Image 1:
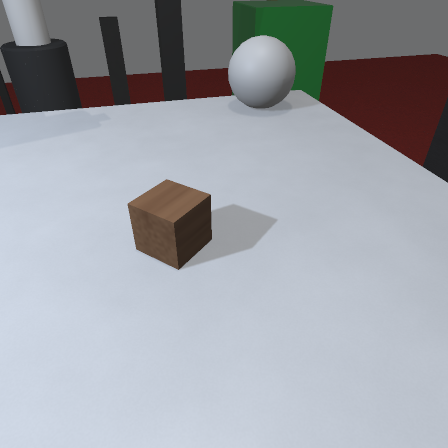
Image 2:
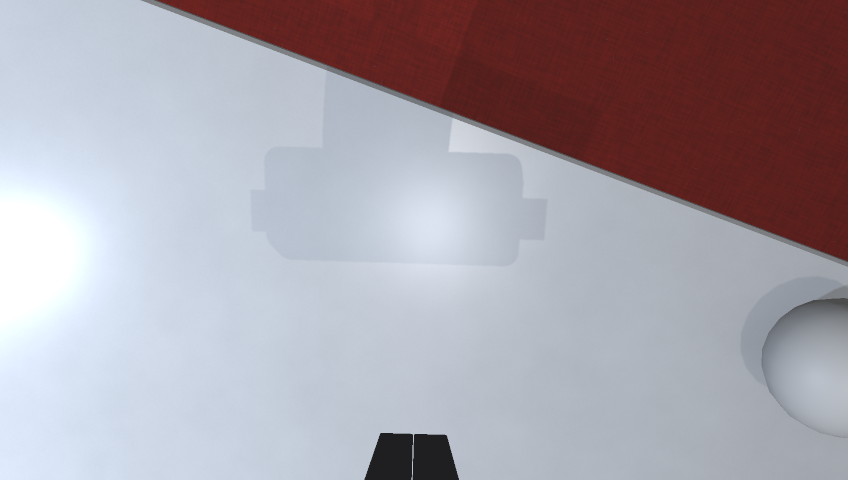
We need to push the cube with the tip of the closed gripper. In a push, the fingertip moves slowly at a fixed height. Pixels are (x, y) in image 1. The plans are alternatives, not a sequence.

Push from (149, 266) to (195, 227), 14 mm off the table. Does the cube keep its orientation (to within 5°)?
No.

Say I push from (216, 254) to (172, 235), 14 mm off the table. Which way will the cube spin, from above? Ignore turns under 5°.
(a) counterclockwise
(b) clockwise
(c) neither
b

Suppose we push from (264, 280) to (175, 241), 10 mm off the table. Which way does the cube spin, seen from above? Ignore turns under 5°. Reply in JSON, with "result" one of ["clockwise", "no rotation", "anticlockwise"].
{"result": "clockwise"}

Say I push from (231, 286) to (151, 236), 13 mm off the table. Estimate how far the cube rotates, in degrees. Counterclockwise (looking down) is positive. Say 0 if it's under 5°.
-34

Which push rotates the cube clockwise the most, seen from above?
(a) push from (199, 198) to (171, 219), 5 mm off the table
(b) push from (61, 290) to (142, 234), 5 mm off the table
(b)

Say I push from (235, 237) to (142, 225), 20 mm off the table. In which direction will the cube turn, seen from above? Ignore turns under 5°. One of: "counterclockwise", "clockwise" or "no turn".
clockwise
